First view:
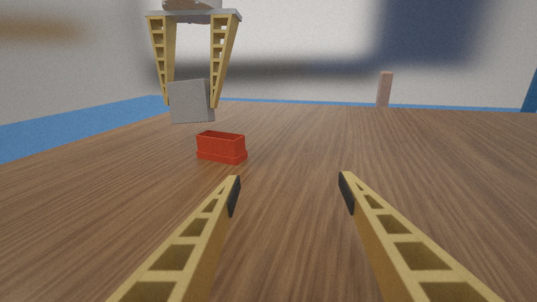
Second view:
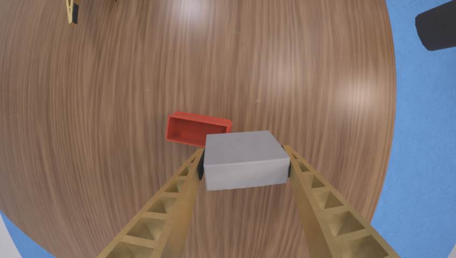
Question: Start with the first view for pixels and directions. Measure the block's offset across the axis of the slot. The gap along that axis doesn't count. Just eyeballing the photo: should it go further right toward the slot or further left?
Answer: It should go further right.
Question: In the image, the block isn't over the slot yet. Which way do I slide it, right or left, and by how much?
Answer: Right, 26.7 mm
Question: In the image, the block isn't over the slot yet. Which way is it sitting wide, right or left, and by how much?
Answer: Left, 26.7 mm
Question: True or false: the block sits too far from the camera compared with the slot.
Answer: True
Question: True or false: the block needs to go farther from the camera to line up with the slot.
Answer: False
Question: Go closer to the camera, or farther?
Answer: Closer.
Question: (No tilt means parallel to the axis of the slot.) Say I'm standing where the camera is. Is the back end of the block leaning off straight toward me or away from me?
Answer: Away
